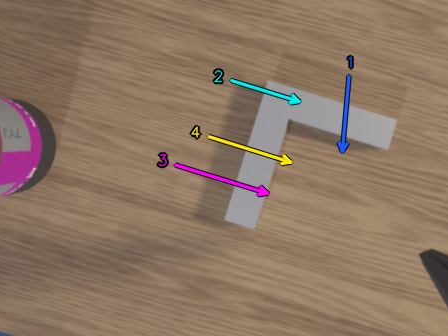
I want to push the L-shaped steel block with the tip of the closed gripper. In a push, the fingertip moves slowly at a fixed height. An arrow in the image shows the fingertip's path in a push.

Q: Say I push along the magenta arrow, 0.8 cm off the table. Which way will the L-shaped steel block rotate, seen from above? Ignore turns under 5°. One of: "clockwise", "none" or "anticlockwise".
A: anticlockwise
